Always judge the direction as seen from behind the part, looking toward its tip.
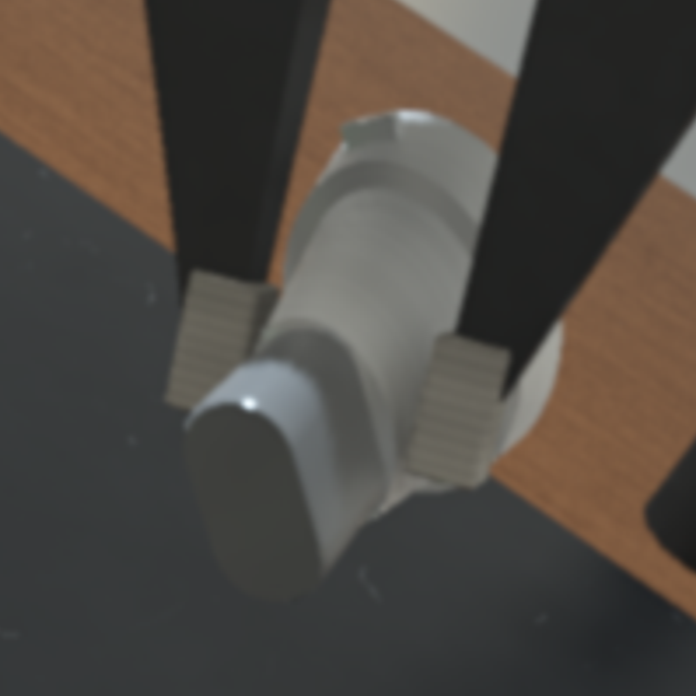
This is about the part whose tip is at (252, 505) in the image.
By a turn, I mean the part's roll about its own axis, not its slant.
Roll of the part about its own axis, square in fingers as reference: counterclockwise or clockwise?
clockwise
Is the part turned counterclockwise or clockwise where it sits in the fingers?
clockwise
